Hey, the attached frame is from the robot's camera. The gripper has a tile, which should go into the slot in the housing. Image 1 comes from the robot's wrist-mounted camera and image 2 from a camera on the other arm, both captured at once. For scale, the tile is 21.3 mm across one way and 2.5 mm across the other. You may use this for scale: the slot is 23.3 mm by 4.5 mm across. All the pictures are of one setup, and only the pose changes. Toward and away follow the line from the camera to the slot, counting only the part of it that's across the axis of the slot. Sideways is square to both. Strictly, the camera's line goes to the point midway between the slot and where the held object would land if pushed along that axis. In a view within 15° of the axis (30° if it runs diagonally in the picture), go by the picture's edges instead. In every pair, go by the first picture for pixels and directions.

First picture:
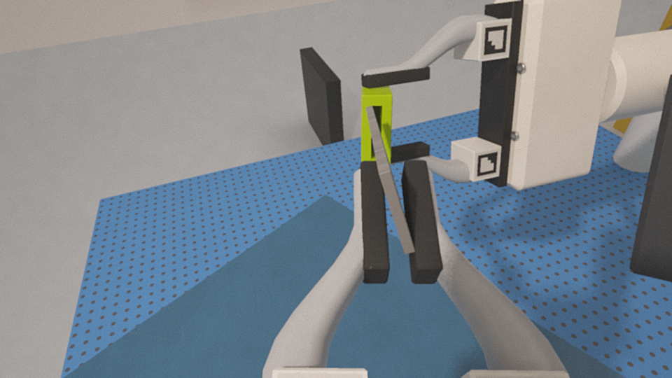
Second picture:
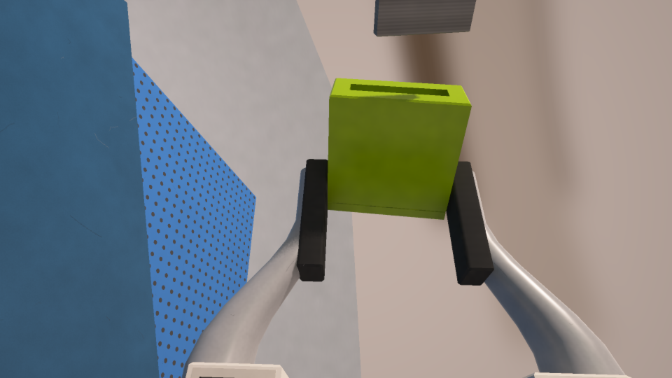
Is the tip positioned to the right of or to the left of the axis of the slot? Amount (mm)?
0 mm
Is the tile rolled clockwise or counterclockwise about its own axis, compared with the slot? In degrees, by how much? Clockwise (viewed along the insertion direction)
18° counterclockwise
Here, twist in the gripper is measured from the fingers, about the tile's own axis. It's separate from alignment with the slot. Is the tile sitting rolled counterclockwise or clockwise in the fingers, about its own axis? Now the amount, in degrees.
18° counterclockwise
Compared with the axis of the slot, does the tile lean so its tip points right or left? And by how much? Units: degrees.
3° left
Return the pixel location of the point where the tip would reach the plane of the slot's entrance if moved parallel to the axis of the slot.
[376, 125]

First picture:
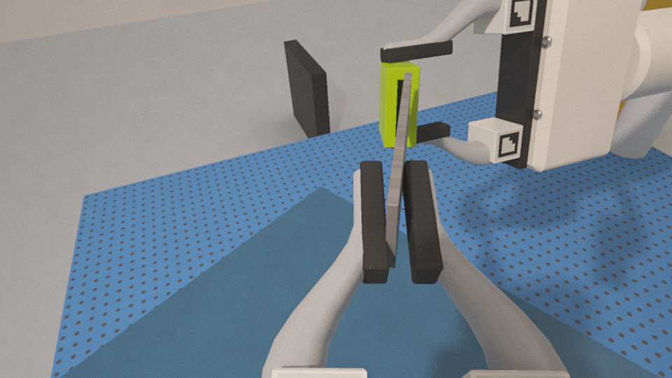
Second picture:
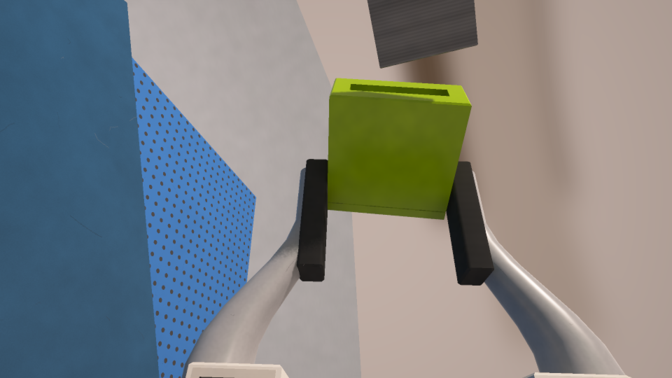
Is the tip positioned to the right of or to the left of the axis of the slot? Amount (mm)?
1 mm right
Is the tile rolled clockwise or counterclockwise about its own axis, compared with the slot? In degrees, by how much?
1° counterclockwise
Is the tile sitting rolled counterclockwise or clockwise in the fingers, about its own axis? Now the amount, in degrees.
2° counterclockwise
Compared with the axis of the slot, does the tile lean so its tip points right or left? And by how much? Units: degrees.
9° right
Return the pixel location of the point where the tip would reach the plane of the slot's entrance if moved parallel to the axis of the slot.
[404, 96]

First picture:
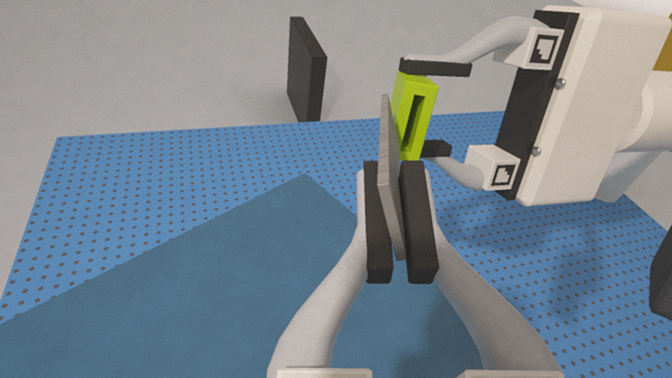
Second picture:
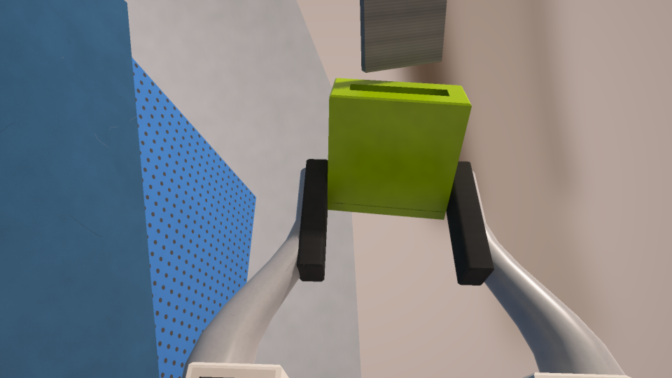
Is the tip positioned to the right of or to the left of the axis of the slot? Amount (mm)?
7 mm left
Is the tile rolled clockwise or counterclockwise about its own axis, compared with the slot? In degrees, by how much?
25° counterclockwise
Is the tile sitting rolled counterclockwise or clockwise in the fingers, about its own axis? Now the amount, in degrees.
14° counterclockwise
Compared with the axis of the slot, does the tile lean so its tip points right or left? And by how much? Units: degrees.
5° right
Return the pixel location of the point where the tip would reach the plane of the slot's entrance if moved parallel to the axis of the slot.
[389, 118]

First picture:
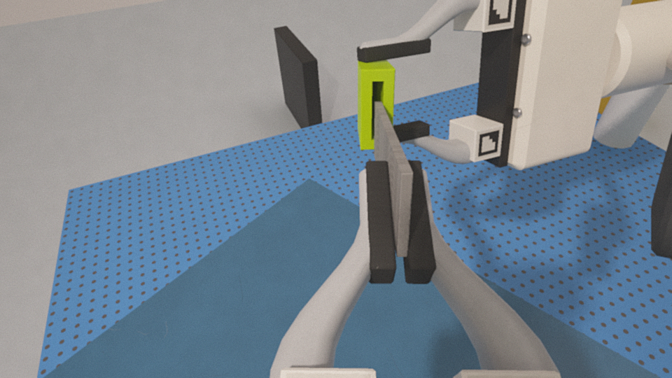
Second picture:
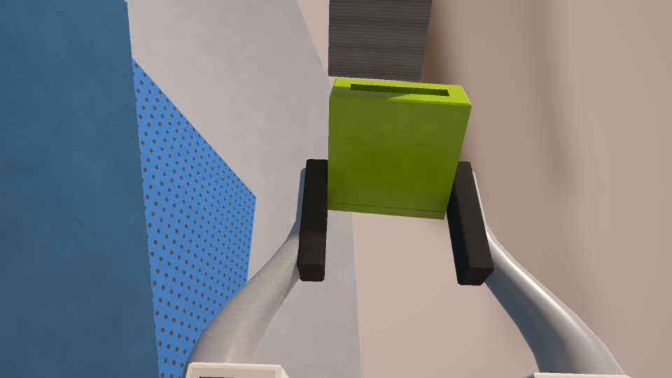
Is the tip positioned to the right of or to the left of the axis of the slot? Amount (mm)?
2 mm left
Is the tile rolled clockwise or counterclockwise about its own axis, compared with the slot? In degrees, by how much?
0°
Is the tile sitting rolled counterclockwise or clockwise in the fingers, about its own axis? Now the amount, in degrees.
0°
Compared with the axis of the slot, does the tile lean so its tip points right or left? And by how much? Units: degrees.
0°
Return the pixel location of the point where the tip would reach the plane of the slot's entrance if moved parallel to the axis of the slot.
[377, 127]
